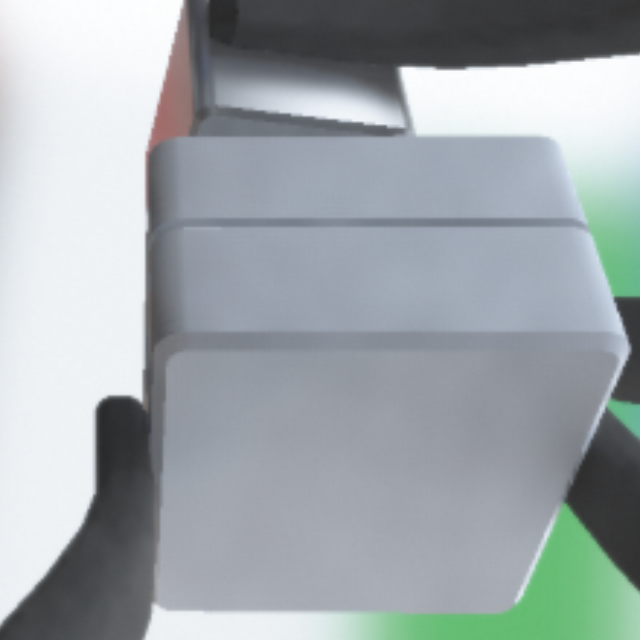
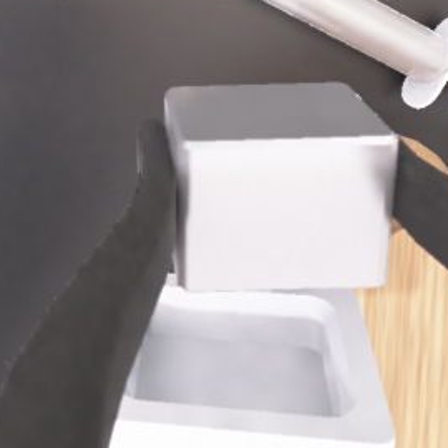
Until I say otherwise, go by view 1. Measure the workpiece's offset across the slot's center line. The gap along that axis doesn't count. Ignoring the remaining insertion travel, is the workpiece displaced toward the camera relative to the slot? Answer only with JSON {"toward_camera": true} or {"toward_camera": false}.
{"toward_camera": false}

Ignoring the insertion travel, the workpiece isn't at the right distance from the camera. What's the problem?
It's too far from the camera.

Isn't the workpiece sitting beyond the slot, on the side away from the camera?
Yes

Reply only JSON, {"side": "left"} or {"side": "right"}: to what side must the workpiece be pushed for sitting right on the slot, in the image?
{"side": "right"}

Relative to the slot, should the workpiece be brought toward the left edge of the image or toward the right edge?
It should be brought toward the right edge.

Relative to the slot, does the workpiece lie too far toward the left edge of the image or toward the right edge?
It lies too far toward the left edge.
